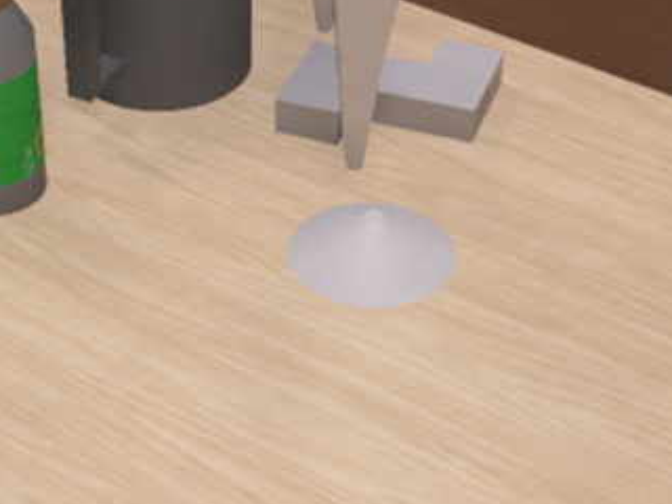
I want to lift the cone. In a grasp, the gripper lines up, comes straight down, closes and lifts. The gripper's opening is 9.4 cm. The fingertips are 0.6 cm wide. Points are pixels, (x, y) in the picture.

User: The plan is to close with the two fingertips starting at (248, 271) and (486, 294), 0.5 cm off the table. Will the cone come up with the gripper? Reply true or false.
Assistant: false
